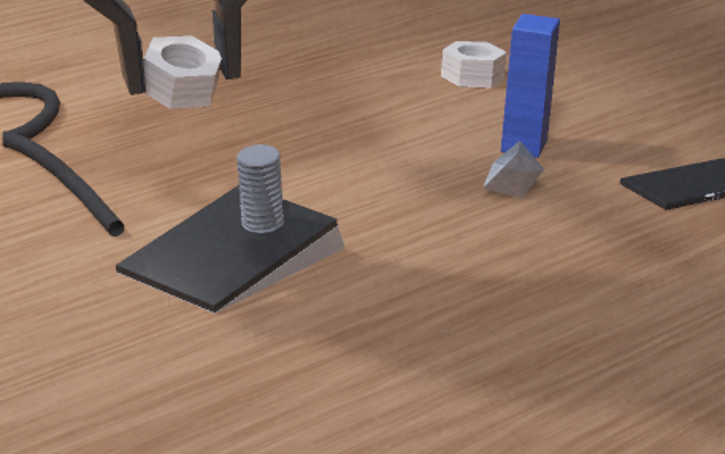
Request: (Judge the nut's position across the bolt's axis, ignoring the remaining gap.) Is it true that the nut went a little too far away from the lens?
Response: Yes

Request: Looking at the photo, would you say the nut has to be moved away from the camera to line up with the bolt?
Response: No

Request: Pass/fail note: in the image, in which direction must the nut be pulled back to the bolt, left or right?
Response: Right

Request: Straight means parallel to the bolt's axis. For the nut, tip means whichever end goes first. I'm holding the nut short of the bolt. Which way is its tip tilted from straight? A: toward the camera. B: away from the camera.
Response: B

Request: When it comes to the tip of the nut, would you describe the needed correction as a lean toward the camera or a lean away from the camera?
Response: Toward

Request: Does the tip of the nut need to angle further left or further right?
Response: Further right

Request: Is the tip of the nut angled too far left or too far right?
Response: Too far left

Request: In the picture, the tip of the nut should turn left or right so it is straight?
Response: right
